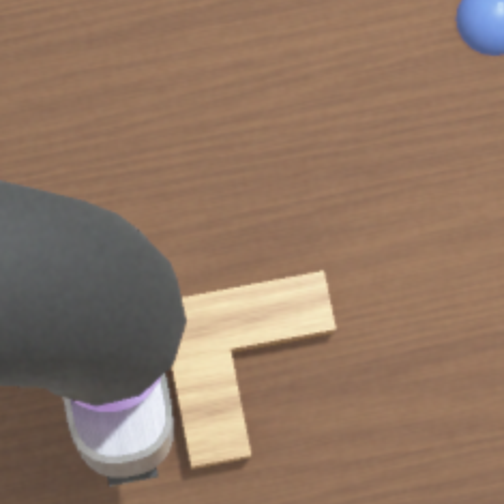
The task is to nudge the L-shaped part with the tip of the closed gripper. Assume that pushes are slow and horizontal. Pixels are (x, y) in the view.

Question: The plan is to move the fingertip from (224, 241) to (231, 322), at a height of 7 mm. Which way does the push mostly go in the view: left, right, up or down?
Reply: down

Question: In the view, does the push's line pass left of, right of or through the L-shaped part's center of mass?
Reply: Through it

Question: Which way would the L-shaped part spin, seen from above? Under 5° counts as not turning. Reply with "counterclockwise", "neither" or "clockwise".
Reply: neither
